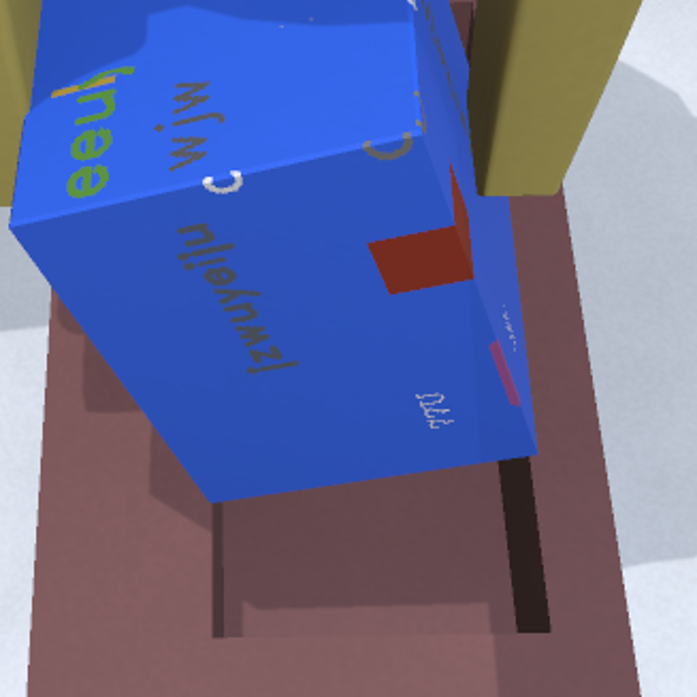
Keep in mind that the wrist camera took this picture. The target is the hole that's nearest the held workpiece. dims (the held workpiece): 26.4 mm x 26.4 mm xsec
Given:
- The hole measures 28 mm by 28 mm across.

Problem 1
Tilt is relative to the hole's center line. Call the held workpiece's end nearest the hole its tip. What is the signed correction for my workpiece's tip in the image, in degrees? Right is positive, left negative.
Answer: -17.0°
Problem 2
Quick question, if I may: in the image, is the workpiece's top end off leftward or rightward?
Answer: It is off 17.0° leftward.
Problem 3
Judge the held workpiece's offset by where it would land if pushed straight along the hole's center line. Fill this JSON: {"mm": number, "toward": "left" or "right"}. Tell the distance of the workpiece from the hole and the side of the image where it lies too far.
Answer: {"mm": 1.3, "toward": "left"}
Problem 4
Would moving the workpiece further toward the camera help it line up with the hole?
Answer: Yes
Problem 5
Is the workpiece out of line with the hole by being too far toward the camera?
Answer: No
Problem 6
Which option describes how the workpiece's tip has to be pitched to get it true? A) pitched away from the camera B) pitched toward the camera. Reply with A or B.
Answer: A
